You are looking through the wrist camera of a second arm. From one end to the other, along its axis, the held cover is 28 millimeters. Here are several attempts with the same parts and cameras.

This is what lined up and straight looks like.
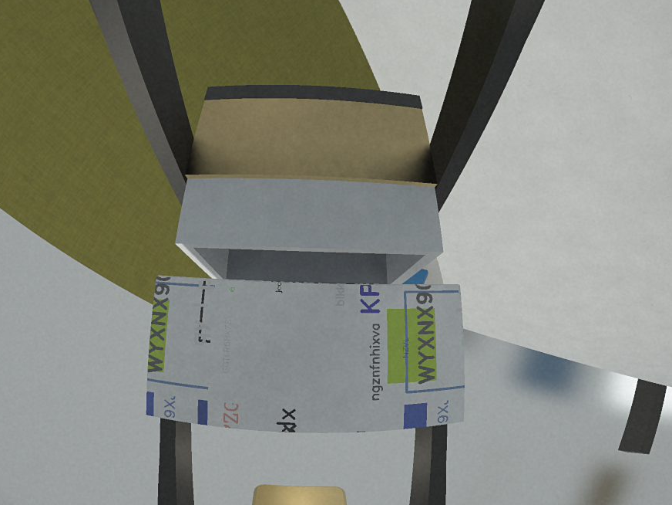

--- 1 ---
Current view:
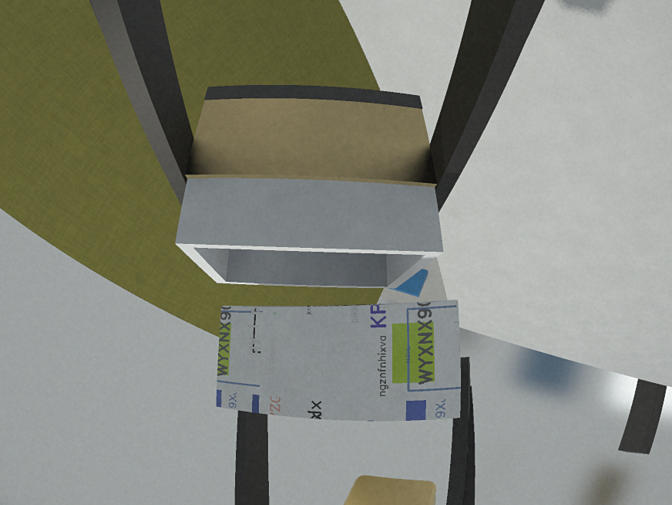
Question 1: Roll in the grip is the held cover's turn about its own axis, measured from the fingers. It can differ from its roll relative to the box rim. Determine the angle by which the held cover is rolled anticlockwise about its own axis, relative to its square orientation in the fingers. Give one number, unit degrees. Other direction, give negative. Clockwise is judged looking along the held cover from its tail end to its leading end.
-15

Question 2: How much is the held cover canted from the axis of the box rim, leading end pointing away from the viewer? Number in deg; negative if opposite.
0

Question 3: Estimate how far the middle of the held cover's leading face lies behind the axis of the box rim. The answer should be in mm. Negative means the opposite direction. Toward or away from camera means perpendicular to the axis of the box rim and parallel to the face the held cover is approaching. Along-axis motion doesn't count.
+19

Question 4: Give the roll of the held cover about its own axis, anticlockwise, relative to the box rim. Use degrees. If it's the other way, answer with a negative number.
+17

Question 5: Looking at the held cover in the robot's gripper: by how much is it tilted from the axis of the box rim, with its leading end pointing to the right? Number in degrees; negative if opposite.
0

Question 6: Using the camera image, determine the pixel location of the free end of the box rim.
(308, 271)

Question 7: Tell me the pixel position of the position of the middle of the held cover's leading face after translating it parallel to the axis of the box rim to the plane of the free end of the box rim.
(344, 287)

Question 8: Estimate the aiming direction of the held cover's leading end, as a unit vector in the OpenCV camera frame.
[0.03, -0.94, 0.33]

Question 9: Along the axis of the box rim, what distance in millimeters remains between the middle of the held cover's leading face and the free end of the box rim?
9 mm

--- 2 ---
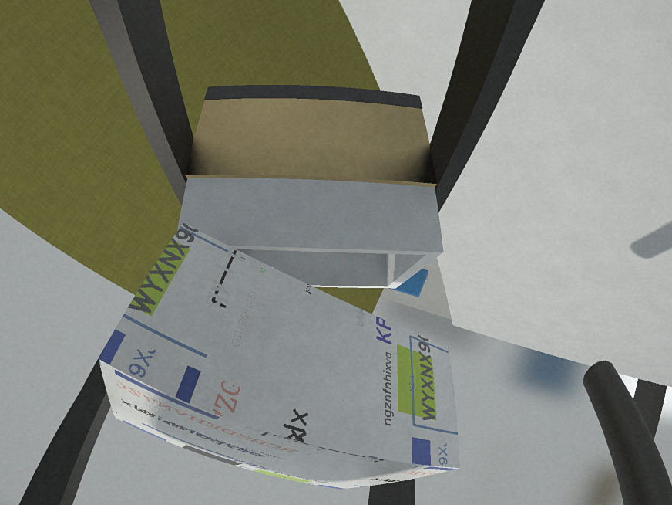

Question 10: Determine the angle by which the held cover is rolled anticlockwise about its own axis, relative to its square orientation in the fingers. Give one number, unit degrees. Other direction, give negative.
0

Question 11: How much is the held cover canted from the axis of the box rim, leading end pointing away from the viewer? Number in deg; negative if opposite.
+30

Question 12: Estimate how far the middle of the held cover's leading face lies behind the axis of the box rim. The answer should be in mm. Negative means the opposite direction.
-4

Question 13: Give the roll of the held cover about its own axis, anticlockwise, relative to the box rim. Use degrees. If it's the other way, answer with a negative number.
-24

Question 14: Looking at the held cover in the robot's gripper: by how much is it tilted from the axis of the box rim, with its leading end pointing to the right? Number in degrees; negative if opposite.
+8

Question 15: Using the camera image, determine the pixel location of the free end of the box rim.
(308, 271)

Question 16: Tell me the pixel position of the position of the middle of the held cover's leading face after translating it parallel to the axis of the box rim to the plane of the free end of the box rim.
(291, 267)

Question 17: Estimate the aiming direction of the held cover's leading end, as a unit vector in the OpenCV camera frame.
[0.14, -0.64, 0.76]

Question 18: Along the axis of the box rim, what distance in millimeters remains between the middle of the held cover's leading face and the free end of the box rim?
18 mm

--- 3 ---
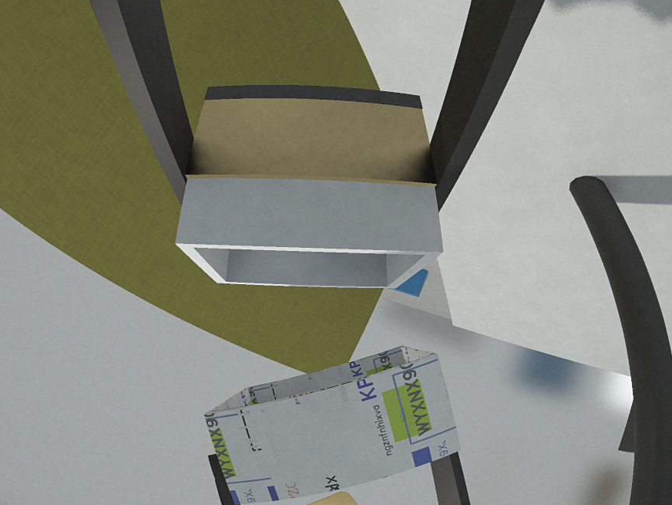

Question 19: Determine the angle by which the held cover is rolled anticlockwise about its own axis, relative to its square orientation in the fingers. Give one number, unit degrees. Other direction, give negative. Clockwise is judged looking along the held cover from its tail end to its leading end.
+25

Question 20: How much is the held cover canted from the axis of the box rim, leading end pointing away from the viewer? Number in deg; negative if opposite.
-4

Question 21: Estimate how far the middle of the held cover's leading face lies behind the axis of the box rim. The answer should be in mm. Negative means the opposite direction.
+21

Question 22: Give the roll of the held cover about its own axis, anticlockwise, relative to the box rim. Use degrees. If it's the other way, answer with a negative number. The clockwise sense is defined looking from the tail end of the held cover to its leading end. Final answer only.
+7

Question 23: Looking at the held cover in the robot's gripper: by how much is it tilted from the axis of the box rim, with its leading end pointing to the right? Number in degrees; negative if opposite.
-17

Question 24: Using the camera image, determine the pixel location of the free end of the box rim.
(308, 271)

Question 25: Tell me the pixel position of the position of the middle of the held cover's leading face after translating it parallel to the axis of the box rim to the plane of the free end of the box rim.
(323, 288)

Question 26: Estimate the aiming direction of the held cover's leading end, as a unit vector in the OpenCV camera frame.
[-0.27, -0.93, 0.26]

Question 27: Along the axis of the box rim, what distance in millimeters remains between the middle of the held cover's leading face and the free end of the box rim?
28 mm

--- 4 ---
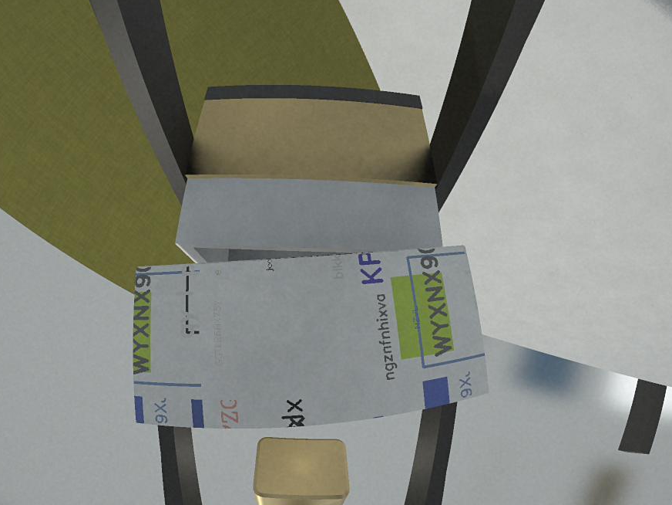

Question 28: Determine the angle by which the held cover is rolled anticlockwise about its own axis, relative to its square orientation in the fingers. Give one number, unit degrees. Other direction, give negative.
0

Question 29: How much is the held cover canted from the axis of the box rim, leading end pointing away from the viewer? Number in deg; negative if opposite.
+1

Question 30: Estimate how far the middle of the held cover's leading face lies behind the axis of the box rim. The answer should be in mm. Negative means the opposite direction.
-7

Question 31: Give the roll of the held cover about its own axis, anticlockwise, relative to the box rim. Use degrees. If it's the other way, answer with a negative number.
0

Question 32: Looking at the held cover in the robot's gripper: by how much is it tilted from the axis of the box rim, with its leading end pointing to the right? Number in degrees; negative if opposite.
-6

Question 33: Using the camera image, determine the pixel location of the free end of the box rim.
(308, 271)

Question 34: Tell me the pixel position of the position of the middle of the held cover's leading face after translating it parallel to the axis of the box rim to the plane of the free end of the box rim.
(302, 264)

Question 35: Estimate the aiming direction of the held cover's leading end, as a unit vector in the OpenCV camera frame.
[-0.08, -0.93, 0.35]

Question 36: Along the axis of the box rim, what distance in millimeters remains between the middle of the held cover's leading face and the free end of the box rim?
5 mm

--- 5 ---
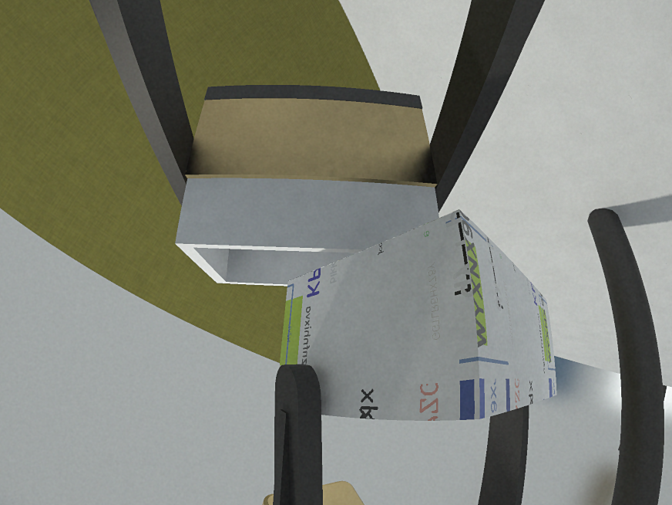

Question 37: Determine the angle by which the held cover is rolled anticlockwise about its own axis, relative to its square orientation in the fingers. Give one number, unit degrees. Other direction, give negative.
-14

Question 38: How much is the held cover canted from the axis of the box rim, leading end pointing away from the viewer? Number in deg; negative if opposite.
+8

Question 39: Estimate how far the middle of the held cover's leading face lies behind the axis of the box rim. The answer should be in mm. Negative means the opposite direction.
0

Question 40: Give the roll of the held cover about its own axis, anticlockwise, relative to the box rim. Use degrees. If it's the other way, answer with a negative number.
-37

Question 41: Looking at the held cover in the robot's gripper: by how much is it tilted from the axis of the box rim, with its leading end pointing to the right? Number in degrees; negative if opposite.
+1

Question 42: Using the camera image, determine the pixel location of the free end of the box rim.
(308, 271)

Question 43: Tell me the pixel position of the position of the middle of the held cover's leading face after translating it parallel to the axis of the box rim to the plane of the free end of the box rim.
(438, 266)

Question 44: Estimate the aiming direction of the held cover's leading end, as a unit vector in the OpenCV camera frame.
[0.07, -0.89, 0.46]

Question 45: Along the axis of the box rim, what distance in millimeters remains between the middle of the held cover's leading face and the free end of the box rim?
7 mm

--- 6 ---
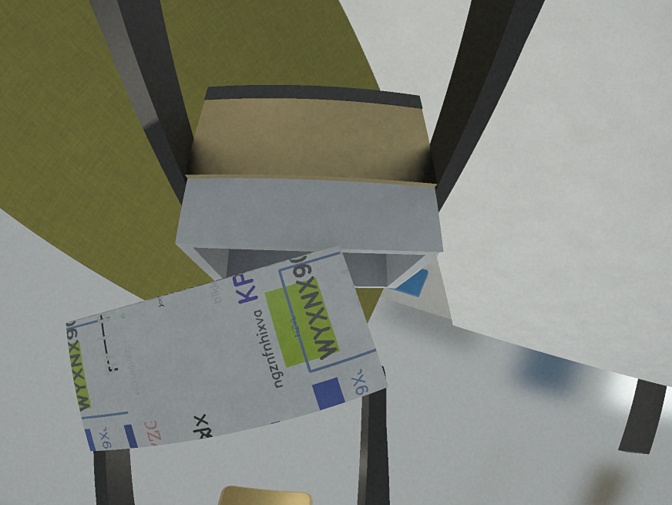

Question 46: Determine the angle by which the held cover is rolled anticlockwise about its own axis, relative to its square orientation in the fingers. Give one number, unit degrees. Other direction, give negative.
-2

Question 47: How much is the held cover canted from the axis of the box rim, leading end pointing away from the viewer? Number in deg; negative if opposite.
+4

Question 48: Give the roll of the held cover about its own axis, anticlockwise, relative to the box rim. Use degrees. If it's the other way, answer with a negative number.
+1

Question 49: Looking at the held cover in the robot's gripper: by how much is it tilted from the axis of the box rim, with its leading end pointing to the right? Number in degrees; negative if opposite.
-18

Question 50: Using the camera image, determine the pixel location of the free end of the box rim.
(308, 271)

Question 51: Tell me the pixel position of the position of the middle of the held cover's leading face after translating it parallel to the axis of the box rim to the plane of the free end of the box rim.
(218, 267)

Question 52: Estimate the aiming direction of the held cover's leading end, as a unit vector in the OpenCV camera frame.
[-0.30, -0.90, 0.33]

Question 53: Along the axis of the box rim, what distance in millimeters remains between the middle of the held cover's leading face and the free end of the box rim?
10 mm

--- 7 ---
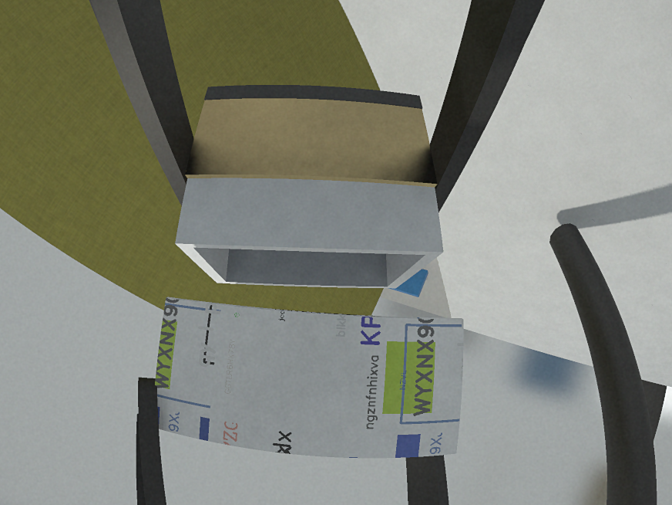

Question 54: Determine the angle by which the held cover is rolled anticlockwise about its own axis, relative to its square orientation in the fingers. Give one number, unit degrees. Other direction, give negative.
+30

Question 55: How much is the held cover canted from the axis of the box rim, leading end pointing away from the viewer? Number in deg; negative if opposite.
0

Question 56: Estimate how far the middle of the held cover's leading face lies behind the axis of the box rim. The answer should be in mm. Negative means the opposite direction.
+2

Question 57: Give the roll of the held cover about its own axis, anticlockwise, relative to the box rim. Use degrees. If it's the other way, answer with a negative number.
+3

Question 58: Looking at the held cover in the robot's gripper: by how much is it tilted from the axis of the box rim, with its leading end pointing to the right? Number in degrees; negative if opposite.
+3

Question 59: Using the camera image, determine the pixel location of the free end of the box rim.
(308, 271)

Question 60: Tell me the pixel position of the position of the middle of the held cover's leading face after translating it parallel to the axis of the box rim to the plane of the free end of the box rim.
(315, 274)

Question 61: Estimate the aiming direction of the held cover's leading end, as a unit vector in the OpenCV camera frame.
[0.08, -0.94, 0.33]

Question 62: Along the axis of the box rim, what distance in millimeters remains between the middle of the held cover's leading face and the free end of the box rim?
13 mm
